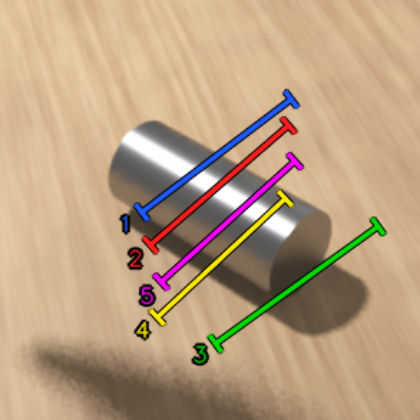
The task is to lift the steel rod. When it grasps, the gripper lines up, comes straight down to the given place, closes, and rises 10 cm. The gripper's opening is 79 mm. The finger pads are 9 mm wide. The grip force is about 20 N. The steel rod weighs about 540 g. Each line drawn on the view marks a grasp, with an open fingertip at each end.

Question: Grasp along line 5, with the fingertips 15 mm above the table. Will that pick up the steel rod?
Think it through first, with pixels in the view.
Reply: Open fingertips: (161, 281) and (294, 161)
Way in: clear.
The fingers overlap it by 19 mm from their tips.
Width at the pads: 33 mm
Once gripped, the pads press on it about 5° from head-on.
Weight: about 540 g
Center of mass: (217, 206), 7 mm horizontally from the middle of where it's gripped
The pads can hold that.
Answer: Yes
